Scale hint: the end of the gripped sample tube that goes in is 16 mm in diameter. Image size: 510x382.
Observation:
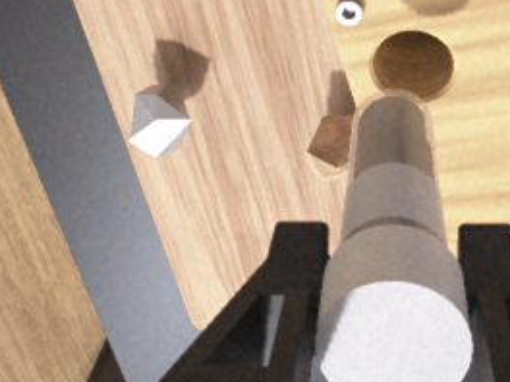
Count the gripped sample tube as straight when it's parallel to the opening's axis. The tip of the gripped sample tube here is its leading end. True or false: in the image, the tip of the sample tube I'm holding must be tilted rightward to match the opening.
True
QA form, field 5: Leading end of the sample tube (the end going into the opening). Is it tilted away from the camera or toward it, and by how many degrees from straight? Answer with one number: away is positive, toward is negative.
10°
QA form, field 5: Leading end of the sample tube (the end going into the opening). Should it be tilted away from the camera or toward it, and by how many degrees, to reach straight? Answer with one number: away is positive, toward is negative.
-10°
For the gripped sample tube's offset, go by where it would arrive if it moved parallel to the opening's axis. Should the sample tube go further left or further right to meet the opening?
right
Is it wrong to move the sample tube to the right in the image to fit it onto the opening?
No
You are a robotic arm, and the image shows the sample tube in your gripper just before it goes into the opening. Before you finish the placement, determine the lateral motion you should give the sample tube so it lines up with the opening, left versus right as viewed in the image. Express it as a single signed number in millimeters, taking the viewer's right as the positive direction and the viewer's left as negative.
+3 mm
